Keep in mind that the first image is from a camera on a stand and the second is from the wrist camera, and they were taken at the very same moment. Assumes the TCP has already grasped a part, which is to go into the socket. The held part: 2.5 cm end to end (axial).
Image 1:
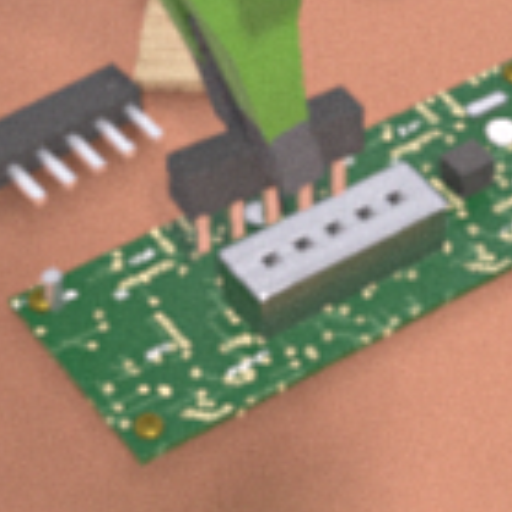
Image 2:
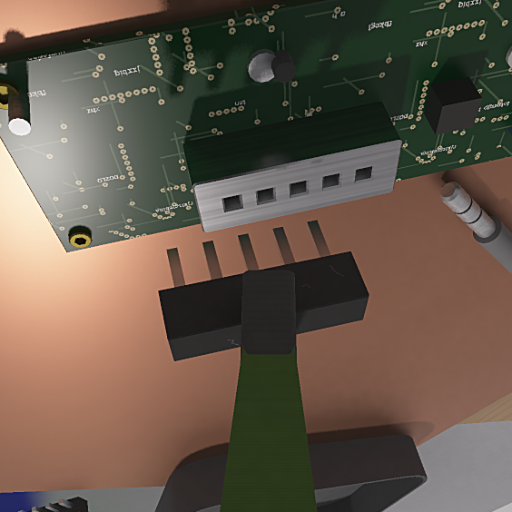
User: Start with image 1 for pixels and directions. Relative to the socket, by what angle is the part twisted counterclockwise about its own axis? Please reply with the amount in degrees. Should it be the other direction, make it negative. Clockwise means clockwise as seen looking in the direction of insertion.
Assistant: -3
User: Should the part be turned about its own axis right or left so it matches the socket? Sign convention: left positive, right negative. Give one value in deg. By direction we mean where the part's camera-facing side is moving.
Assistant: -3
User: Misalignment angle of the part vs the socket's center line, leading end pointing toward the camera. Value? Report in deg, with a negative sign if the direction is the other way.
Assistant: 1
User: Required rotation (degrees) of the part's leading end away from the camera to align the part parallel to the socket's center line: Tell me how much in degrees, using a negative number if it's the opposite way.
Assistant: 1
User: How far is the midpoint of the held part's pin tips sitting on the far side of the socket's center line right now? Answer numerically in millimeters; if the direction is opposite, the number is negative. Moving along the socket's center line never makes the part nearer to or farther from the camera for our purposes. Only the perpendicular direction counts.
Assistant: -8
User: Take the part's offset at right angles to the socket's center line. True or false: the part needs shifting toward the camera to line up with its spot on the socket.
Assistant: False
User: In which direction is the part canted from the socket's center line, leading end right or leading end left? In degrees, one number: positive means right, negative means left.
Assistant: -1
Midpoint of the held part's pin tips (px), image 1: (269, 219)
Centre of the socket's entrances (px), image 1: (334, 226)
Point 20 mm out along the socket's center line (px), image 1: (332, 158)
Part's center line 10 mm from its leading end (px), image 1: (268, 184)
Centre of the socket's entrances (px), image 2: (299, 189)
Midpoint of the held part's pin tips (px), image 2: (243, 238)
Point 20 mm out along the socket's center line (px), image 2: (322, 254)
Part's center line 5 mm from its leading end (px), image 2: (248, 254)
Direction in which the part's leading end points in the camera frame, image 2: [-0.25, -0.84, 0.49]
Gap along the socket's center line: 11 mm
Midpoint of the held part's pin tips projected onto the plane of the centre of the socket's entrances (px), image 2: (233, 202)
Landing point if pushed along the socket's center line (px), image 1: (271, 256)
